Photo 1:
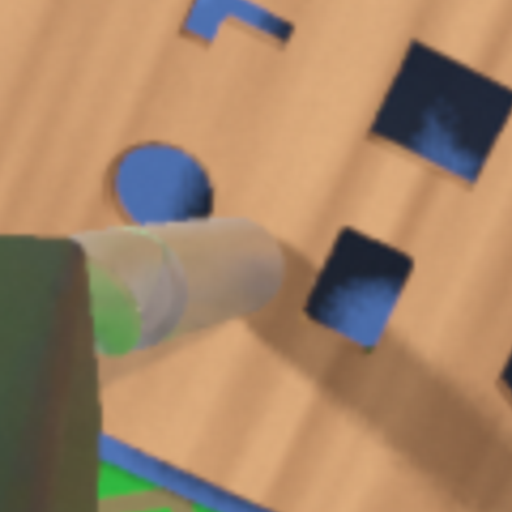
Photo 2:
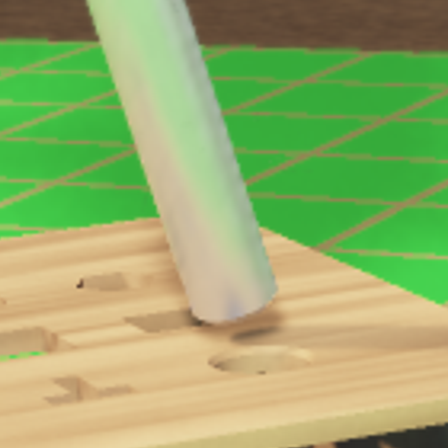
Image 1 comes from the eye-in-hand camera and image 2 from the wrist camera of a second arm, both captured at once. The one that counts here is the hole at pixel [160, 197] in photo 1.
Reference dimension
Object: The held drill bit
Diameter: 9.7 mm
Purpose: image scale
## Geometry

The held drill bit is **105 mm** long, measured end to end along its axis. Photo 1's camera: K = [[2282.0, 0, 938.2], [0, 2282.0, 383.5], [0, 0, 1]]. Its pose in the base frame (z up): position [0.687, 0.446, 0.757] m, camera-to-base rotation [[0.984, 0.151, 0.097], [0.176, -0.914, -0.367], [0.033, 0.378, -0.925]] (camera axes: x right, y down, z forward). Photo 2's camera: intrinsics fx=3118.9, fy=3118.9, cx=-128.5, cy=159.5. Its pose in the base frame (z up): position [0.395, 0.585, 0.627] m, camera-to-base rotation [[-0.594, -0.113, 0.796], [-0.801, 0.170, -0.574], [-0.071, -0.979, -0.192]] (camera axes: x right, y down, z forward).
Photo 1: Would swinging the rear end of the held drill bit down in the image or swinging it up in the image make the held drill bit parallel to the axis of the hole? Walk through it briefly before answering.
Leading end at x=235, y=265
50 mm back along its center line: x=113, y=292
If it were straight, that would be at x=73, y=477
The difference has a component of 175.7 px up in the image
At about 12.14 px/mm, that's 175.7 / 12.14 = 14.5 mm
Its rear end leans asin(14.5 / 50) = 17° that way, so its leading end points down in the image
Answer: down
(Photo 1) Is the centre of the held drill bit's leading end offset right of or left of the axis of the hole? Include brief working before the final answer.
Leading end at x=235, y=265, hole at x=160, y=197
Gap along the axis ≈ 3.5 mm
Pushed straight in, it lands at x=244, y=254
Its miss has a component of 76.1 px right
Scale that way ≈ 10.21 px/mm
Offset = 76.1 / 10.21 = 7.5 mm
Answer: right
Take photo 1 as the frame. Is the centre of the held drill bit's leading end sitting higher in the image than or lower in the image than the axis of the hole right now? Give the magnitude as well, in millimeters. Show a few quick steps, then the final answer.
Leading end at x=235, y=265, hole at x=160, y=197
Gap along the axis ≈ 3.5 mm
Pushed straight in, it lands at x=244, y=254
Its miss has a component of 58.3 px down in the image
Scale that way ≈ 9.7 px/mm
Offset = 58.3 / 9.7 = 6.0 mm
Answer: lower, 6.0 mm
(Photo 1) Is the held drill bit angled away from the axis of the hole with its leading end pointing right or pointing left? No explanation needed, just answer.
left
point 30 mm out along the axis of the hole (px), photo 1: x=62, y=302
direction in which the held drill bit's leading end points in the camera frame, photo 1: [-0.12, -0.09, 0.99]
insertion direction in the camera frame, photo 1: [-0.03, -0.38, 0.93]
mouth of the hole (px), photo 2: x=261, y=359
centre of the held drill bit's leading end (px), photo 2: x=237, y=307
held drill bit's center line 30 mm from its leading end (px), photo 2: x=155, y=59
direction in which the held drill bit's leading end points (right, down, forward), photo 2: [0.33, 0.89, 0.33]
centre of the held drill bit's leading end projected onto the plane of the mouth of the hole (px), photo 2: x=239, y=338
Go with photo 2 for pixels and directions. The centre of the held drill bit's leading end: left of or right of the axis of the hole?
left
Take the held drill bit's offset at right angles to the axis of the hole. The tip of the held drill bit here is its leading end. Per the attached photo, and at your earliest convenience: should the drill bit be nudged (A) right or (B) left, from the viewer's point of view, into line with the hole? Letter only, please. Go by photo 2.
A
